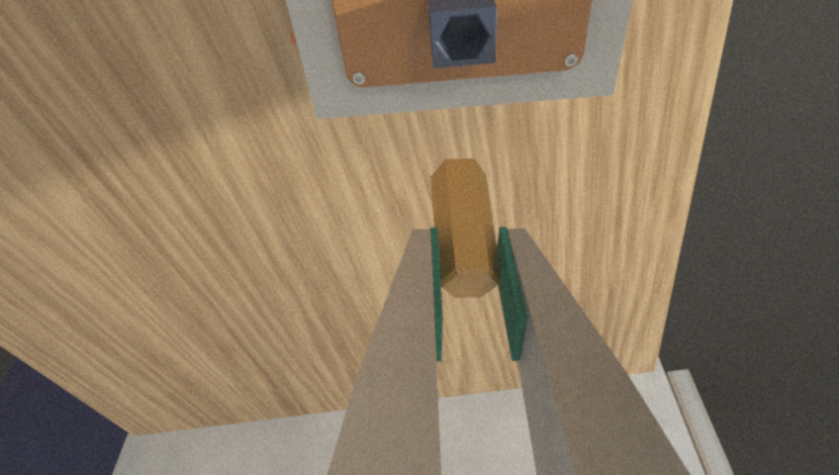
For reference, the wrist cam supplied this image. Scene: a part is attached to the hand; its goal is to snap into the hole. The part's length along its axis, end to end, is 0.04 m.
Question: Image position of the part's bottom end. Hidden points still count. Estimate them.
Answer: (458, 172)
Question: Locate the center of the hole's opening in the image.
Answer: (463, 39)
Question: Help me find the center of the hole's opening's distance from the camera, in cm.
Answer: 19.9 cm
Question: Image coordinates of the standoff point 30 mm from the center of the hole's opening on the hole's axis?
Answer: (471, 81)
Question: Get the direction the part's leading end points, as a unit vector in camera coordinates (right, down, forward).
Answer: [-0.04, -0.82, 0.57]
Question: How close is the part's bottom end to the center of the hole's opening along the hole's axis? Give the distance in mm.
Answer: 55.5 mm
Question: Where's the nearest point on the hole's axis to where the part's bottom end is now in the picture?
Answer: (479, 126)
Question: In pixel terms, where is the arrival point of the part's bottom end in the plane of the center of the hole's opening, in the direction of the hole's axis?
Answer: (447, 82)
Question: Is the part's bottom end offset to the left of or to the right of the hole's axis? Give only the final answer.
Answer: left
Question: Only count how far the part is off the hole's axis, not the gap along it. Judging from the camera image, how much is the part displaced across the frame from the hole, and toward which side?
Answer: 8.2 mm toward the left
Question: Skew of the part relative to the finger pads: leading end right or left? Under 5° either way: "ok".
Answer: ok
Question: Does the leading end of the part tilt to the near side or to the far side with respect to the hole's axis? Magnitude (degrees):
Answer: near side, 9.6°
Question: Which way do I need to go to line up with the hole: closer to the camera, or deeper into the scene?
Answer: Closer to the camera.
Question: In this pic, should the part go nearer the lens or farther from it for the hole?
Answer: Nearer
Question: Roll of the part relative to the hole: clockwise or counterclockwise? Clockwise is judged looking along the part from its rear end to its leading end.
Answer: clockwise
